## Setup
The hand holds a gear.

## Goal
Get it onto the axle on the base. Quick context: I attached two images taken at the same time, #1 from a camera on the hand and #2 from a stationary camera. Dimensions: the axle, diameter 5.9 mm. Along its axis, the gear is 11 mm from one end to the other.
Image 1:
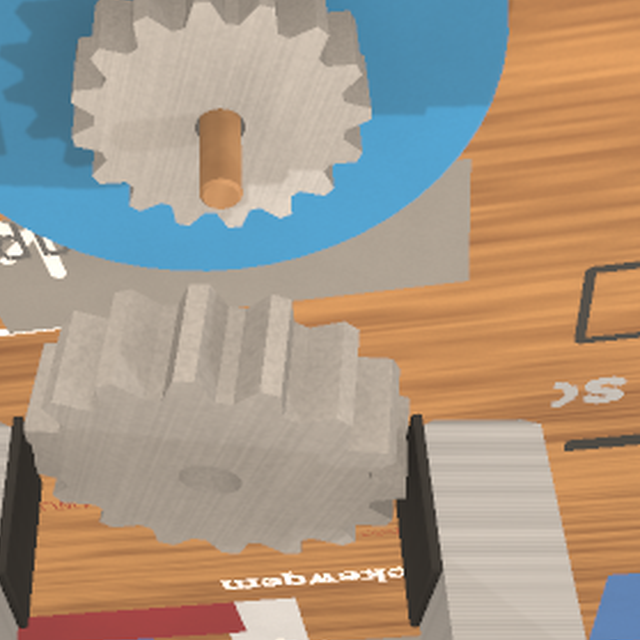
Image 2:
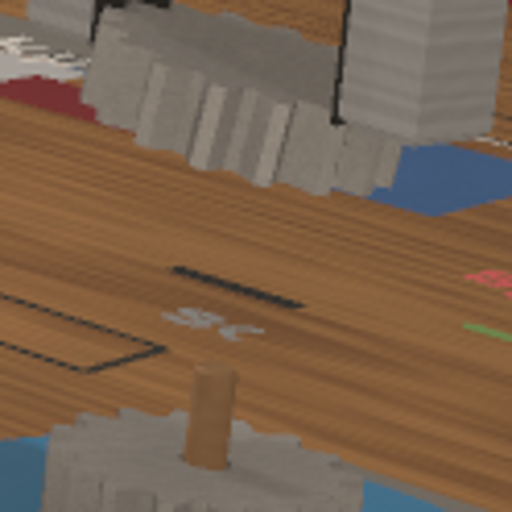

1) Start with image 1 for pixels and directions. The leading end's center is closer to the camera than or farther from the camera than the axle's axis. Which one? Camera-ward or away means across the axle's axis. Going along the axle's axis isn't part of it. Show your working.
Image 1: leading end at (222, 392), axle at (221, 196)
Image 2: leading end at (235, 135), axle at (216, 366)
Let g be the gap along the axis, d the offset away from image 1's camera, and s the offset to the right in image 1
s ≈ 0.0 mm
In image 1 it looks 22.7 mm out along the axis: 0.73 g + 0.68 d = 22.7
In image 2 it looks 31.0 mm out along the axis: 0.96 g + 0.21 d + 0.18 s = 31.0
Solving: g = 32.7 mm, d = -1.7 mm
Final answer: closer
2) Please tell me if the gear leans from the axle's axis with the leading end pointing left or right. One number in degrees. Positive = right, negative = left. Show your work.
Leading end at (222, 392)
10 mm back along its center line: (211, 469)
If it were straight, that would be at (223, 468)
The difference has a component of 11.9 px left
At about 8.91 px/mm, that's 11.9 / 8.91 = 1.3 mm
Its tail end leans asin(1.3 / 10) = 7° that way, so its leading end points right
Final answer: 7
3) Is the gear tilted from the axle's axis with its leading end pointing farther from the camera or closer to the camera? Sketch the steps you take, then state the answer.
Leading end at (222, 392)
10 mm back along its center line: (211, 469)
If it were straight, that would be at (223, 468)
The difference has a component of 2.2 px farther from the camera
At about 4.3 px/mm, that's 2.2 / 4.3 = 0.5 mm
Its tail end leans asin(0.5 / 10) = 3° that way, so its leading end points closer to the camera
Final answer: closer
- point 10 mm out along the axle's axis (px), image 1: (221, 253)
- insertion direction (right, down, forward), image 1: [0.00, -0.82, 0.57]
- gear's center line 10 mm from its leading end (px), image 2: (253, 65)
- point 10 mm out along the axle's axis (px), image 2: (224, 295)
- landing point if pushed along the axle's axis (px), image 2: (207, 367)
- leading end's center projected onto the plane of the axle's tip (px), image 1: (220, 187)
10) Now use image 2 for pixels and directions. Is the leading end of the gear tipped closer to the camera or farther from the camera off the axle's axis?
farther
